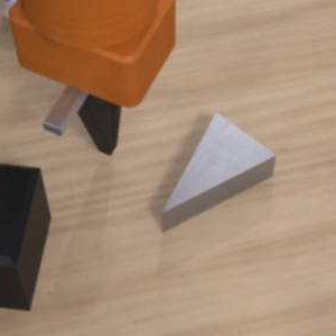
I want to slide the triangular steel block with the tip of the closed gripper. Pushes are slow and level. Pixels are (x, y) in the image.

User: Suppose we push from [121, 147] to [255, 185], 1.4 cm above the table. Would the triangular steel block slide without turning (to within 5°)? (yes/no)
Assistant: no
